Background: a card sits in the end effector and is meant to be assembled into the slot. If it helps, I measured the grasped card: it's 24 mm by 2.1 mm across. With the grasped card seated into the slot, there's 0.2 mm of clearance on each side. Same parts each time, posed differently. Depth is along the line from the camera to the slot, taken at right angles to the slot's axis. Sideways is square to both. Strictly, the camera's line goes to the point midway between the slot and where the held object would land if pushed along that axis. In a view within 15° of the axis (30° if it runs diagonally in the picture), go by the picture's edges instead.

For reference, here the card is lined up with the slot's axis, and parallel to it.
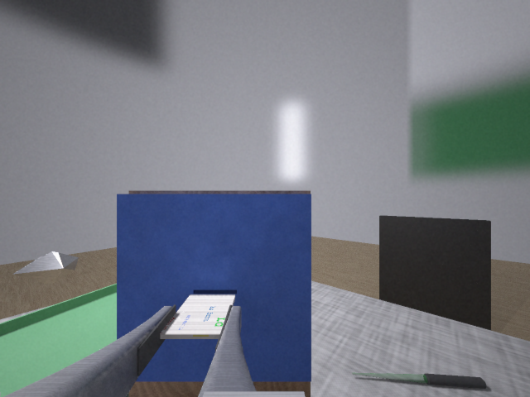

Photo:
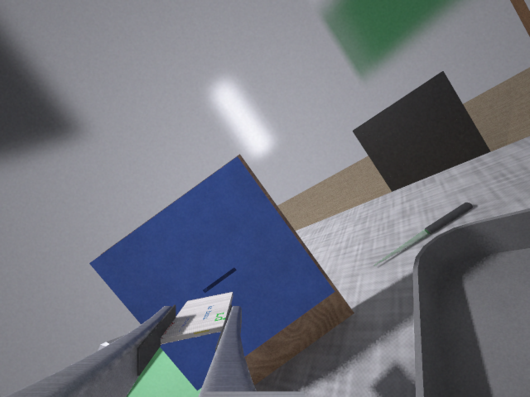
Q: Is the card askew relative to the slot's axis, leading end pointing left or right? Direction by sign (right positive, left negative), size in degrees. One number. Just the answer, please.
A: 3
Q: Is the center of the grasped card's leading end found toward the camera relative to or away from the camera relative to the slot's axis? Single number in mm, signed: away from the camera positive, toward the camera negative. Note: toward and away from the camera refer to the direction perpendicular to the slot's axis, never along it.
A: 1.7
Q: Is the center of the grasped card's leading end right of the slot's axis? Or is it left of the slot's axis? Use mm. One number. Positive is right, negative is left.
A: -1.3
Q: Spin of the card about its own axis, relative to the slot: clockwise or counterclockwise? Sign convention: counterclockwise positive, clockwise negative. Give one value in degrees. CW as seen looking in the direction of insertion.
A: -26
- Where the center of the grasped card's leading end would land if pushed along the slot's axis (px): [216, 282]

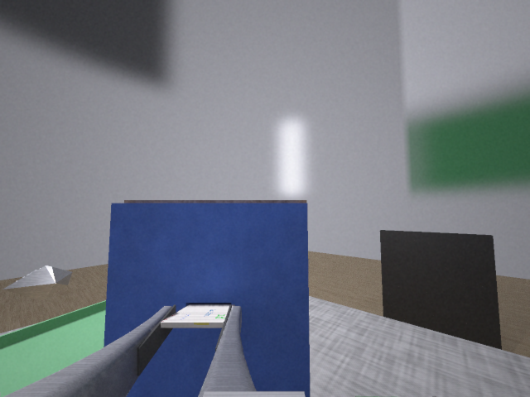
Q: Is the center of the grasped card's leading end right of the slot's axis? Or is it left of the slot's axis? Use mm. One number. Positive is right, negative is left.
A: 2.2
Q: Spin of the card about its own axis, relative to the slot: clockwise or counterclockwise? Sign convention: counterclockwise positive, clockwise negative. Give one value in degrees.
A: 0
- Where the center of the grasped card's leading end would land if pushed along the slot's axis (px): [213, 305]

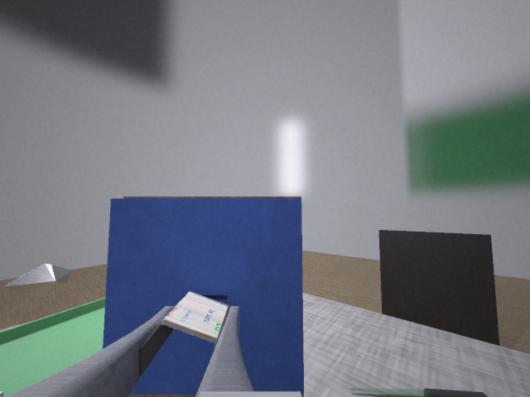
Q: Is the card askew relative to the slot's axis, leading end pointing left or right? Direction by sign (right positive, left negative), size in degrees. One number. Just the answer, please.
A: -2
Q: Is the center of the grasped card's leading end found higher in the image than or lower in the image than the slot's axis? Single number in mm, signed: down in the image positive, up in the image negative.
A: -0.1
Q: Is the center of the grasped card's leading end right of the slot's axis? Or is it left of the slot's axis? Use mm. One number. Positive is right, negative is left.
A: 3.9
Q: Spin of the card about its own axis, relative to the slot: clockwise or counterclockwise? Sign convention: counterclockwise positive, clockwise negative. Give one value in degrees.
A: -20
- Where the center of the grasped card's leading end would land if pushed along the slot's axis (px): [212, 297]
